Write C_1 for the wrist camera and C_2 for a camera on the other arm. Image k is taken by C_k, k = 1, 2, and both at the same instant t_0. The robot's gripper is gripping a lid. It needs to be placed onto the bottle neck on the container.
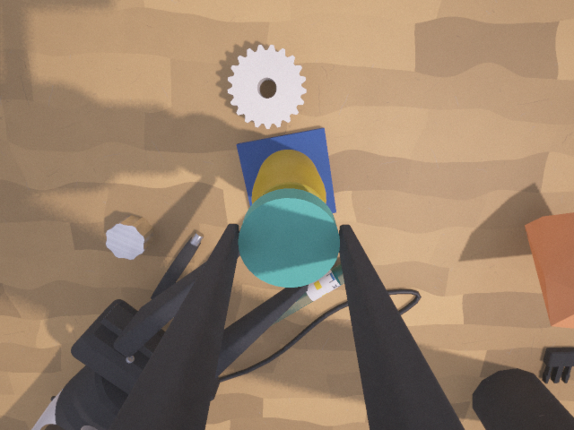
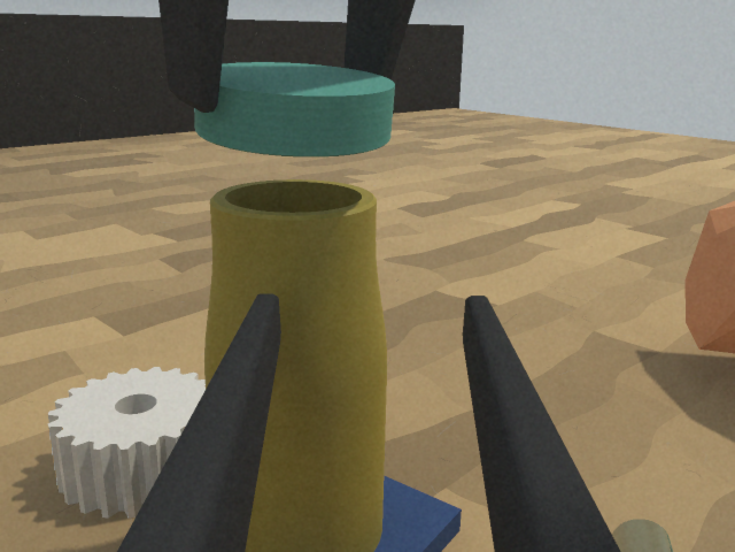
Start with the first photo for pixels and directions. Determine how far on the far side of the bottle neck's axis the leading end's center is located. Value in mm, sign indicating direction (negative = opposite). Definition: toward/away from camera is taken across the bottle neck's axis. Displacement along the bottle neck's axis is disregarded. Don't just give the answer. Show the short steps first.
The first photo: leading end at (289, 232), bottle neck at (289, 220)
The second photo: leading end at (294, 131), bottle neck at (294, 195)
Let g be the gap along the axis, d the offset away from the first photo's camera, and s the offset to the right in the first photo
s ≈ -0.5 mm
In the first photo it looks 5.5 mm out along the axis: 0.33 g + 0.94 d = 5.5
In the second photo it looks 13.3 mm out along the axis: 0.97 g - 0.17 d + 0.15 s = 13.3
Solving: g = 14.0 mm, d = 1.0 mm
Final answer: +1.0

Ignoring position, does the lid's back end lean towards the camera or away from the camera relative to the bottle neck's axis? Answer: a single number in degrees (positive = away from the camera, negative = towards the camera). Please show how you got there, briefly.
Leading end at (289, 232)
10 mm back along its center line: (288, 244)
If it were straight, that would be at (289, 241)
The difference has a component of 2.1 px away from the camera
At about 2.29 px/mm, that's 2.1 / 2.29 = 0.9 mm
Its back end leans asin(0.9 / 10) = 5° that way, so its leading end points towards the camera
Final answer: +5
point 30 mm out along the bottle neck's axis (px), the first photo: (291, 245)
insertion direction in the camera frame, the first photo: [-0.01, -0.32, 0.95]
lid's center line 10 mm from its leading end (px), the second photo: (295, 83)
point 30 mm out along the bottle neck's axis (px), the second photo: (291, 51)
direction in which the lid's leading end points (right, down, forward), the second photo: [-0.07, 0.91, 0.41]
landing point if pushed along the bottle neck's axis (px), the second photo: (295, 196)
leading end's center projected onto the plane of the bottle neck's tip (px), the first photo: (288, 222)
